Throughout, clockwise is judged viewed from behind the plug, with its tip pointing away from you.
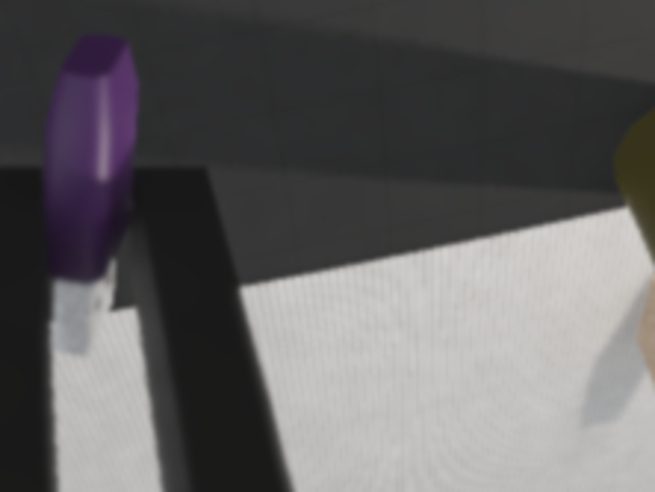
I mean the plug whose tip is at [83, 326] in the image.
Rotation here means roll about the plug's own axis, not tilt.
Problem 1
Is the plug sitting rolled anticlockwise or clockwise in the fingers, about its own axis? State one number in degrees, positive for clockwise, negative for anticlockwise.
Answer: 18.4
